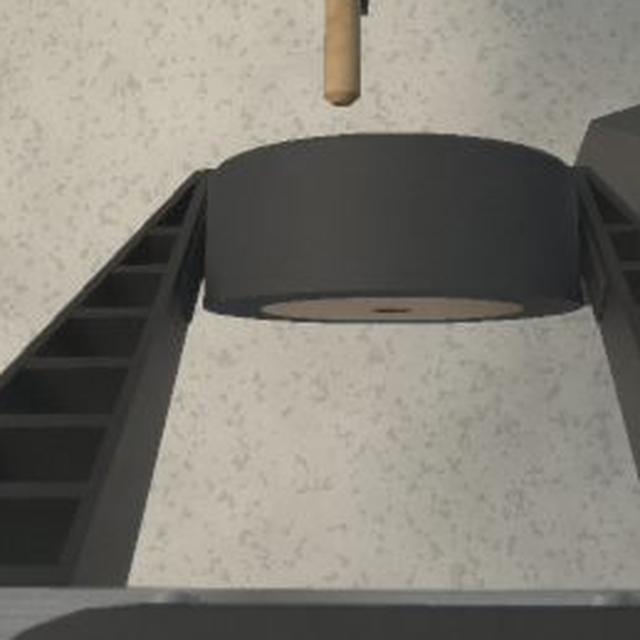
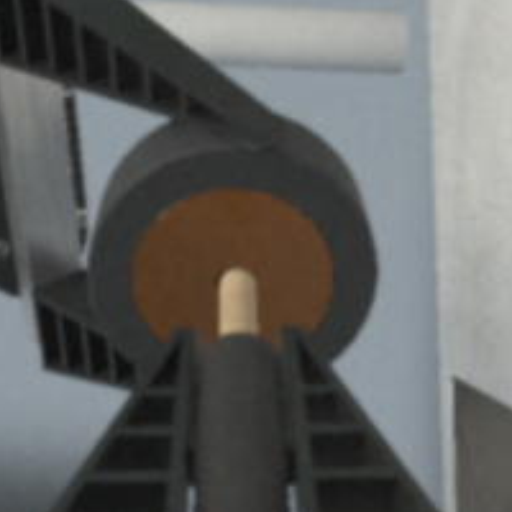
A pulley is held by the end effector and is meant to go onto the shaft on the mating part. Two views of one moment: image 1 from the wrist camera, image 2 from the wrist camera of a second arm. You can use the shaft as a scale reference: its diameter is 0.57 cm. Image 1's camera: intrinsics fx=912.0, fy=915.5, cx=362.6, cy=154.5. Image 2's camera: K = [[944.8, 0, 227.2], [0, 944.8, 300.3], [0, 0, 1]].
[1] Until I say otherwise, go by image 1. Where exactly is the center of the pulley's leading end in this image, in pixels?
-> (390, 180)
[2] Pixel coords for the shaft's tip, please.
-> (342, 104)
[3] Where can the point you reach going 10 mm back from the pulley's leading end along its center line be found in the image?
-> (391, 247)
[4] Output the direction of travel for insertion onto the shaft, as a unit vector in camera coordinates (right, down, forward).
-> [0.00, -0.97, 0.25]
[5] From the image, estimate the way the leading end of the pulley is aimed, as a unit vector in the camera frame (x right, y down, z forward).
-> [0.00, -0.97, 0.25]
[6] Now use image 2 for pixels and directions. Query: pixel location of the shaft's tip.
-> (237, 280)
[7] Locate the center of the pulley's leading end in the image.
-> (232, 282)
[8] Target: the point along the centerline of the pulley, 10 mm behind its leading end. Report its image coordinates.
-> (232, 256)
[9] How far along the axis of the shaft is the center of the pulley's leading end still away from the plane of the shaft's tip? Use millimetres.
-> 12 mm
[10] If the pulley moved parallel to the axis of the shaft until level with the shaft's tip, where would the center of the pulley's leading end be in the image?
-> (232, 318)
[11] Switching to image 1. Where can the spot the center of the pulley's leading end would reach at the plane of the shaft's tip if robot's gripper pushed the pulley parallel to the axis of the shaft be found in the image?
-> (390, 101)
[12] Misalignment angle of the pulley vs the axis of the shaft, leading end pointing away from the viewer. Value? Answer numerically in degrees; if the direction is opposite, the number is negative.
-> 0
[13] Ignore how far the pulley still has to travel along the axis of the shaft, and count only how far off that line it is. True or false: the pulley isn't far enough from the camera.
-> True
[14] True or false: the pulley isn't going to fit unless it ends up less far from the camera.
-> False
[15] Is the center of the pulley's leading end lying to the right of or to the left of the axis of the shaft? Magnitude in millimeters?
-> 7 mm right
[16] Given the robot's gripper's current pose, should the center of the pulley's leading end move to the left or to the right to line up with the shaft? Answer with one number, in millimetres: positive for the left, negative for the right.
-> 7
